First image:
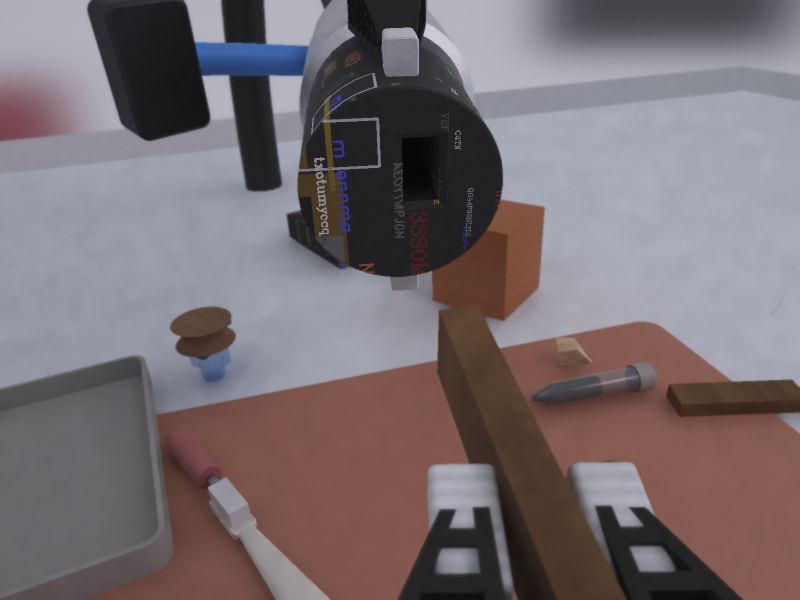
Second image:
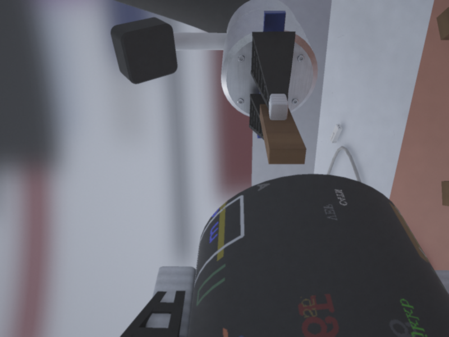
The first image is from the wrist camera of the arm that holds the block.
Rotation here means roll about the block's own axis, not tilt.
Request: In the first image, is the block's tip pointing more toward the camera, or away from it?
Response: Away

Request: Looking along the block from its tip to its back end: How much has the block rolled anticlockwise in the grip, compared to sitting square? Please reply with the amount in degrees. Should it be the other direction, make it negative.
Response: 0
